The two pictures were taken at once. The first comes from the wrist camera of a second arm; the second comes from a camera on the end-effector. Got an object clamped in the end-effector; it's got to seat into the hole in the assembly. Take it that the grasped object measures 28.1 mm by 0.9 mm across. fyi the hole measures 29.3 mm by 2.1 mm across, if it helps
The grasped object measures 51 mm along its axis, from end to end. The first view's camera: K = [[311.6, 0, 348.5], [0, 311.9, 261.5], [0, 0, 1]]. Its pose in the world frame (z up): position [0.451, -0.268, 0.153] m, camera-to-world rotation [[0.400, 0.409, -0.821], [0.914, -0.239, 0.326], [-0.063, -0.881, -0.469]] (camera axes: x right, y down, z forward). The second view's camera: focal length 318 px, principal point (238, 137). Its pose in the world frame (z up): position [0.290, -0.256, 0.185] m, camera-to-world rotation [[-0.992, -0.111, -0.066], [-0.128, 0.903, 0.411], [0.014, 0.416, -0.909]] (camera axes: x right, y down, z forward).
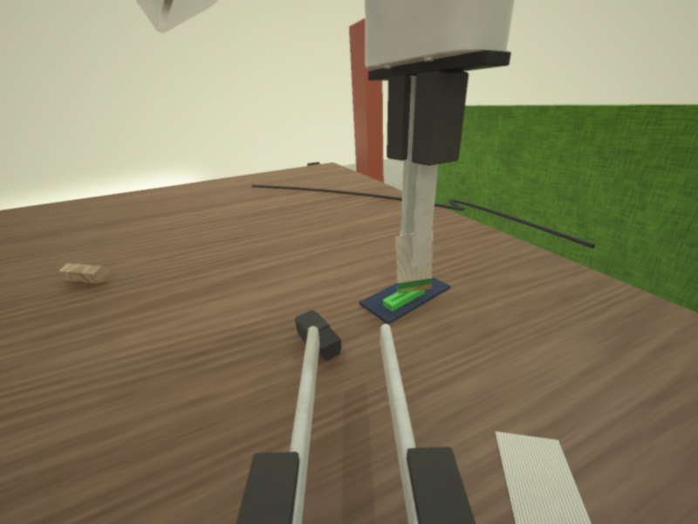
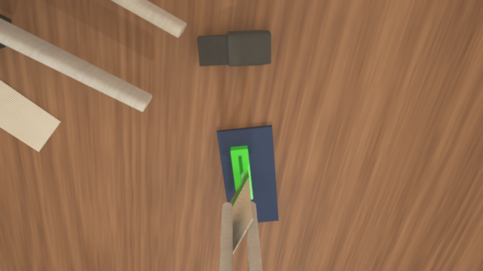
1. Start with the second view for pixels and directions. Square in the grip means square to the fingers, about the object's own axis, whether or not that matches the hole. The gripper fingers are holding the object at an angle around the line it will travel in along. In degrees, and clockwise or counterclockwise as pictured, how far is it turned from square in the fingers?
26 degrees, clockwise
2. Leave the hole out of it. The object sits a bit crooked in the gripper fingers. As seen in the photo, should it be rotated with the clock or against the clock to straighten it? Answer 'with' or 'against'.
against
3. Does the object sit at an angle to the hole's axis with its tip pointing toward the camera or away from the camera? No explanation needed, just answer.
away
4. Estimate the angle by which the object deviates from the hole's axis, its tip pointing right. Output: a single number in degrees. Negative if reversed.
-1
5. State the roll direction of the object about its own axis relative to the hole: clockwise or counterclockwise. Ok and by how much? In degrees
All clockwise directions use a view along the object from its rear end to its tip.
31 degrees clockwise
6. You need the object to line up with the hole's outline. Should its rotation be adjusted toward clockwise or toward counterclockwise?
It should be adjusted toward counterclockwise.
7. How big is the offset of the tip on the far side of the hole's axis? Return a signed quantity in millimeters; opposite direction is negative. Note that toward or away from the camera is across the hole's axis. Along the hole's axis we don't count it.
8.5
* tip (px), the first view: (414, 290)
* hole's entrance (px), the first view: (404, 293)
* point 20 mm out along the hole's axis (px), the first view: (405, 272)
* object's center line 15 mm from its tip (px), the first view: (414, 275)
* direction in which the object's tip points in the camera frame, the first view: [0.11, 0.87, 0.48]
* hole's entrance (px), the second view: (242, 175)
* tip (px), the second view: (238, 187)
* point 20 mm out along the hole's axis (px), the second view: (242, 193)
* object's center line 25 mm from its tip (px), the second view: (239, 209)
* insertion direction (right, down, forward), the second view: [-0.01, -0.42, 0.91]
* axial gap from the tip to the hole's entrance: 0.8 mm
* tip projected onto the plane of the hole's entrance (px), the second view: (238, 187)
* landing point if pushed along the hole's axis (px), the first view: (414, 291)
